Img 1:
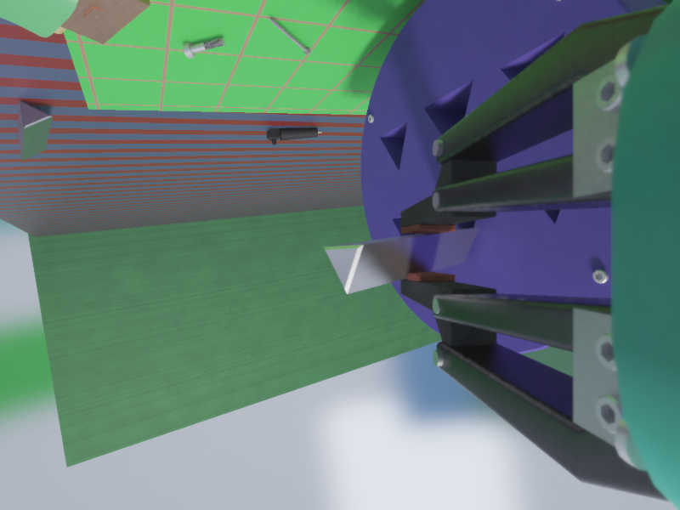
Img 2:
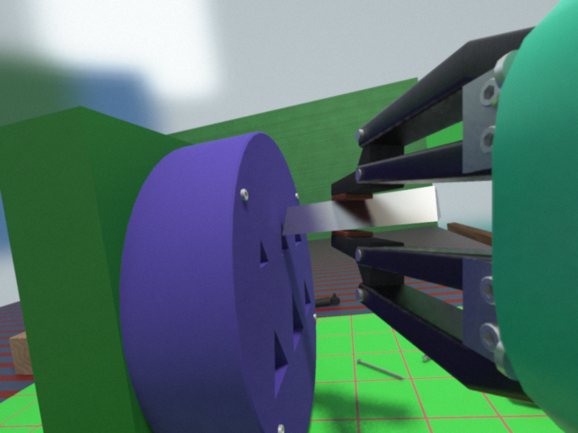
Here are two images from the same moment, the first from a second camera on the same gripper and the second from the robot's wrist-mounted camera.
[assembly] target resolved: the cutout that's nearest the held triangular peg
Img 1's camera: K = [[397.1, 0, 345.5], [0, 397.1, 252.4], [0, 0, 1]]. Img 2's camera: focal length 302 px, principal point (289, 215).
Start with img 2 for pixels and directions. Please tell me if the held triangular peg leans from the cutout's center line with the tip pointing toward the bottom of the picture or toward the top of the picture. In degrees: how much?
up, 2°
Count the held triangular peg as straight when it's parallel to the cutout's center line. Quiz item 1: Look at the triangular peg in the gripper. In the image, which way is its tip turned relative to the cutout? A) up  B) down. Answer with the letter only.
A
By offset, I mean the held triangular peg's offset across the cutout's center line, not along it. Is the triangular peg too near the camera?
Yes
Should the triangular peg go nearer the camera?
No
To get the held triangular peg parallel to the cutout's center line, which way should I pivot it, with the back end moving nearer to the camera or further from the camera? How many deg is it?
further, 16°
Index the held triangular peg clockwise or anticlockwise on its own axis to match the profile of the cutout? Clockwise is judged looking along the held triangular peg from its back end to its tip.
anticlockwise
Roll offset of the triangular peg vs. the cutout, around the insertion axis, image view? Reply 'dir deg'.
cw 4
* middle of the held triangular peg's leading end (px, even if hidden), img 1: (462, 240)
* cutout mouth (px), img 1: (465, 219)
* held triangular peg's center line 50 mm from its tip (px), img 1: (397, 252)
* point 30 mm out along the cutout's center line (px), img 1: (414, 226)
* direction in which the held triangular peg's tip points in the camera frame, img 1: [0.70, -0.11, 0.71]
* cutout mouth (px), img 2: (284, 242)
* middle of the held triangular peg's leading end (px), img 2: (287, 225)
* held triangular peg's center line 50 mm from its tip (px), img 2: (374, 215)
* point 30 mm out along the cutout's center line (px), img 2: (335, 235)
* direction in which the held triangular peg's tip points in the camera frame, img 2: [-0.87, 0.11, 0.47]
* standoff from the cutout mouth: 4 mm
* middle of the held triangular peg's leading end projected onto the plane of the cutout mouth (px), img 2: (281, 226)
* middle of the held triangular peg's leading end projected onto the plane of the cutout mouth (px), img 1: (468, 239)
